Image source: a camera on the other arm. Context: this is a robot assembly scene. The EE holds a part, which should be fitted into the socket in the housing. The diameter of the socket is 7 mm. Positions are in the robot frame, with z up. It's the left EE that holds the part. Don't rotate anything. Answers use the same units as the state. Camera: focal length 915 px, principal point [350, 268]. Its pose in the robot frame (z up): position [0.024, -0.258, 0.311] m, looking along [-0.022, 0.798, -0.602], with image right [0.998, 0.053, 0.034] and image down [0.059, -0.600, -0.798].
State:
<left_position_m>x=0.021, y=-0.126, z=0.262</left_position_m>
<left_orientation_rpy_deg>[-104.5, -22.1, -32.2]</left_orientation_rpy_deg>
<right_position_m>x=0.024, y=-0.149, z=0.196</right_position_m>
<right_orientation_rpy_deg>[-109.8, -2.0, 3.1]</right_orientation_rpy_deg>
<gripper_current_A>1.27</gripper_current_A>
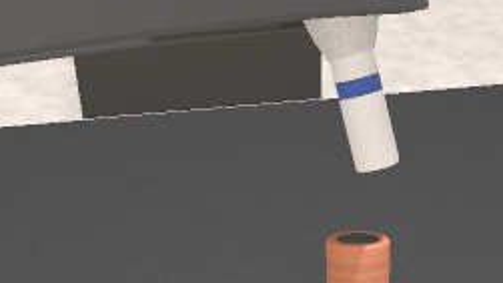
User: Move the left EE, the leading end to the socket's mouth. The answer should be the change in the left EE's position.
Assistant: x=-0.003, y=-0.001, z=-0.013
